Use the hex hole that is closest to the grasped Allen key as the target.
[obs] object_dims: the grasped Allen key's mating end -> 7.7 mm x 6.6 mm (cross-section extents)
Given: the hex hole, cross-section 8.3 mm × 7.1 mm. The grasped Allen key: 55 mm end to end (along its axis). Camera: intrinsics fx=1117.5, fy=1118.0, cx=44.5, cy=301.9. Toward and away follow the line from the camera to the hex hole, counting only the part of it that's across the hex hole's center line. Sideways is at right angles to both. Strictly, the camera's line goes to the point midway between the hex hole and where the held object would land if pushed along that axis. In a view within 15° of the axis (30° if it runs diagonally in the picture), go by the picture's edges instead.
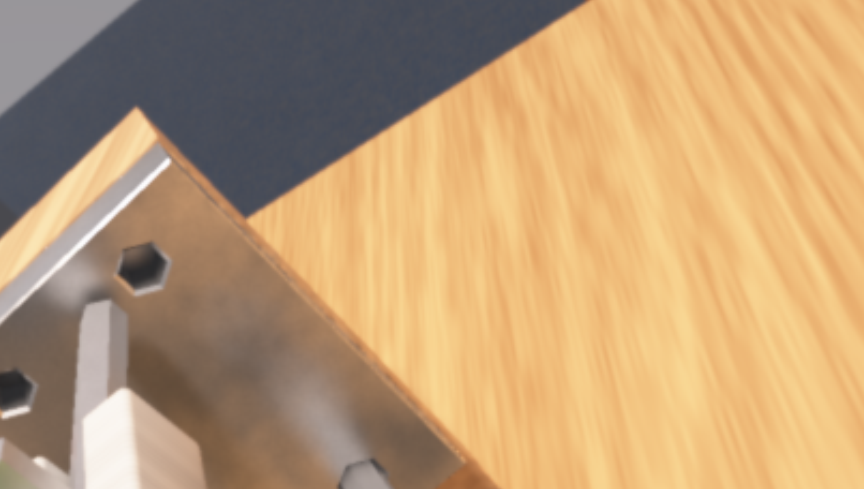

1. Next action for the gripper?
Tilt the grasped Allen key's back end 11 deg right and 5 deg towards the camera, pivoting on its leading end. Twist it 2 deg clockwise, as seen from its back end. Move the grasped Allen key 8.6 mm right and 4.1 mm towards the camera. Then guide it straight in.
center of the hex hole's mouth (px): (143, 269)
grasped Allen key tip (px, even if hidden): (103, 317)
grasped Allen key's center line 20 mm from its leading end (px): (100, 392)
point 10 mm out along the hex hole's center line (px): (154, 292)
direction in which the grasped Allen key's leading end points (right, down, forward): [0.07, -0.52, 0.85]
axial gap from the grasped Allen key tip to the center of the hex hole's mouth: 3.0 mm
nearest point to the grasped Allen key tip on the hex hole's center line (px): (146, 275)
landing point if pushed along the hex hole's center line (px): (101, 310)
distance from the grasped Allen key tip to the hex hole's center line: 9.6 mm
